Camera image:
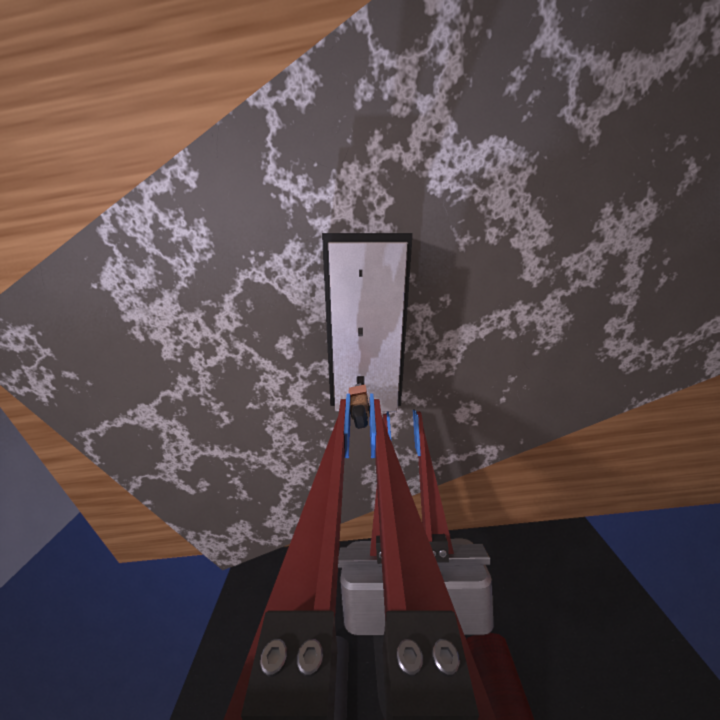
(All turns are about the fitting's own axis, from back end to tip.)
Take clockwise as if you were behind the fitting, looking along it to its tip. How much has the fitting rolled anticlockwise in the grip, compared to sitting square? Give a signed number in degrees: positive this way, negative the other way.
11.0
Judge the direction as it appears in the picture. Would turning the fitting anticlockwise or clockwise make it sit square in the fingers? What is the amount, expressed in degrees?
11.0° clockwise
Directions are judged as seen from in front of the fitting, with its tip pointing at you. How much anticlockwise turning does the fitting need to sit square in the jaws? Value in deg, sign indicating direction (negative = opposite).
11.0
